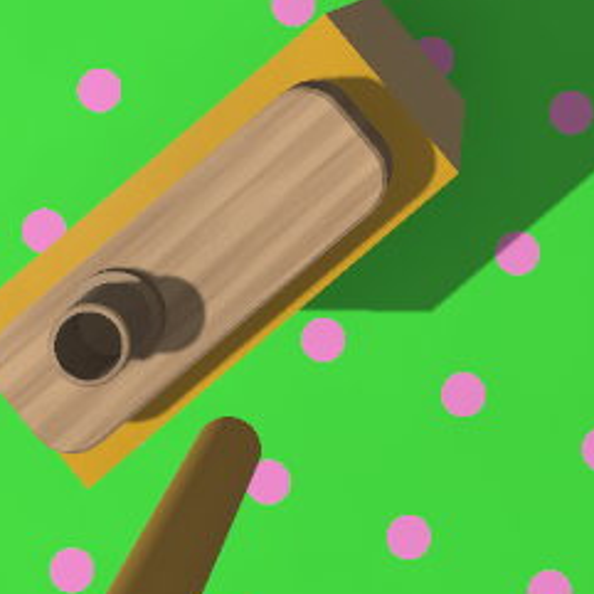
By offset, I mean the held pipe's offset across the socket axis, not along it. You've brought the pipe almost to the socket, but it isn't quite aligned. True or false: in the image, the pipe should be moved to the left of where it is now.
True
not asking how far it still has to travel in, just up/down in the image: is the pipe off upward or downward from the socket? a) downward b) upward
a
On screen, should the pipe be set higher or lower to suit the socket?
higher
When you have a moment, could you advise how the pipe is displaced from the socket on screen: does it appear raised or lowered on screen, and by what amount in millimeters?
Lowered, 14.3 mm
